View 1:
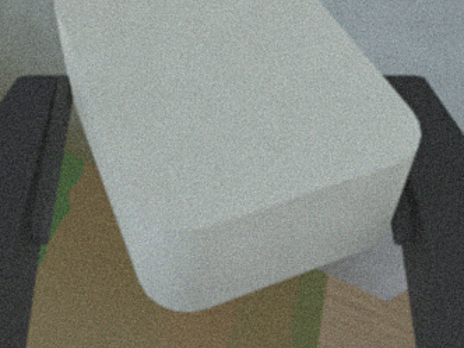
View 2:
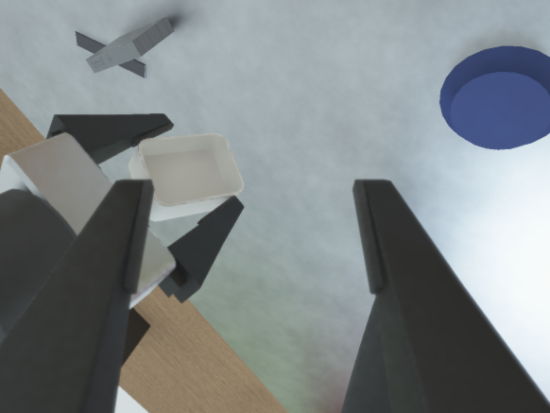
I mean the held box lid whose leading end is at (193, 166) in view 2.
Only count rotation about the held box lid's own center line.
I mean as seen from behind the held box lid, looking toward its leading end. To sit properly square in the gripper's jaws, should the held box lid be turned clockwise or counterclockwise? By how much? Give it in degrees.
23 deg clockwise
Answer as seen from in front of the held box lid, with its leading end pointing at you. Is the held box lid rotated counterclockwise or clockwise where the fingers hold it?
Clockwise
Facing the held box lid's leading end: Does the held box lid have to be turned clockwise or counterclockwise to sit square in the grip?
Counterclockwise
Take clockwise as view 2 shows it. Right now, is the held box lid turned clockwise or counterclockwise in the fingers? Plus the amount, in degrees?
23 deg clockwise
